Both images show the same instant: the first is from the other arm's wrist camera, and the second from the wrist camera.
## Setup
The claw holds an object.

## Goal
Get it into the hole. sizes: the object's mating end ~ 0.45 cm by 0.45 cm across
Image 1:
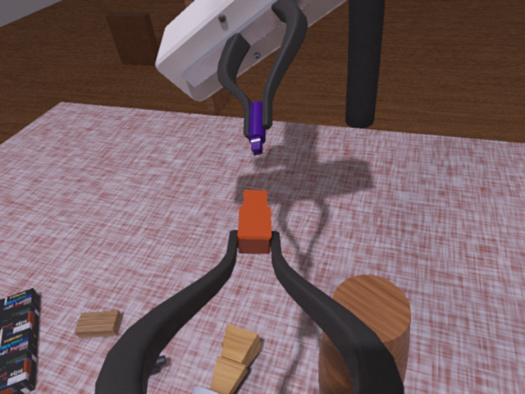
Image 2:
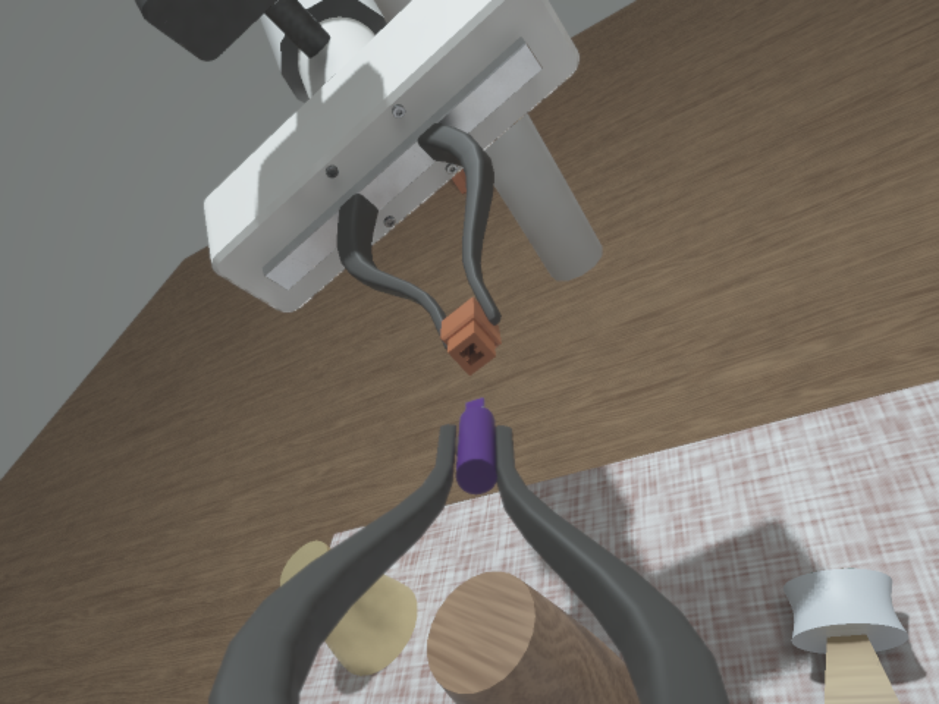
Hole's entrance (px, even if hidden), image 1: [255, 197]
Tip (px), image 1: [256, 152]
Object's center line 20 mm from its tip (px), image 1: [257, 122]
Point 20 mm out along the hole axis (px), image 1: [256, 162]
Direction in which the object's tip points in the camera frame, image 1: [-0.01, 0.82, -0.57]
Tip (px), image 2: [477, 407]
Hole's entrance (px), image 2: [471, 354]
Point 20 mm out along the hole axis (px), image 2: [473, 387]
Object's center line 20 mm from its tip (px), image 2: [476, 449]
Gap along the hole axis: 28.1 mm
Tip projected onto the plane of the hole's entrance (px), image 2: [474, 358]
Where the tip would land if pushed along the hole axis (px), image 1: [255, 199]
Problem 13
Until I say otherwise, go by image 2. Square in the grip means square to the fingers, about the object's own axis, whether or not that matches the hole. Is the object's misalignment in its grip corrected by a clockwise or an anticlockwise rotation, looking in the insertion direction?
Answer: Clockwise
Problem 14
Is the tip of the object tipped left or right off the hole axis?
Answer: Right
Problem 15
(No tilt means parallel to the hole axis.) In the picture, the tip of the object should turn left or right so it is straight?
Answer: left
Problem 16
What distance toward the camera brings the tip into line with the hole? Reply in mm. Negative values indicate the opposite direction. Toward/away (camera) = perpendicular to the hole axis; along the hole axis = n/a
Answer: 1.3
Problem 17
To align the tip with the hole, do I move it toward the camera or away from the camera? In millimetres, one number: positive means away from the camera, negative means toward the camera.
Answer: -1.3
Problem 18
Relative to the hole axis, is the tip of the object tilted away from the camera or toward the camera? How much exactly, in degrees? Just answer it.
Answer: Away, 3 deg
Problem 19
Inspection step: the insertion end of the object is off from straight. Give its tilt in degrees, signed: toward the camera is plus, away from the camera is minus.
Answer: -3°
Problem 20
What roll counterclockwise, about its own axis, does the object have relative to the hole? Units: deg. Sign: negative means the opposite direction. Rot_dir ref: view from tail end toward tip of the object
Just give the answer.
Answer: -20
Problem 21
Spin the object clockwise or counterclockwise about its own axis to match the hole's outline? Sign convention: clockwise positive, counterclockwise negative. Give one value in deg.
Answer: -20
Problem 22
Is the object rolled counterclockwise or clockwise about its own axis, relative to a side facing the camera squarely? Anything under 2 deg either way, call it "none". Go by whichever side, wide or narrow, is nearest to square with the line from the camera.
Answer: Counterclockwise
